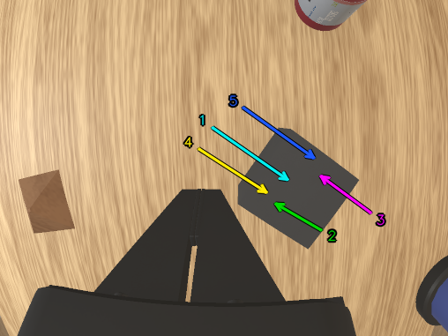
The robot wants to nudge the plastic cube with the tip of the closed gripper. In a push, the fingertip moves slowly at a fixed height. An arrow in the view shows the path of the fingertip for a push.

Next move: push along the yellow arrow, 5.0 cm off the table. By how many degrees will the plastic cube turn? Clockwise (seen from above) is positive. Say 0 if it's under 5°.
-20
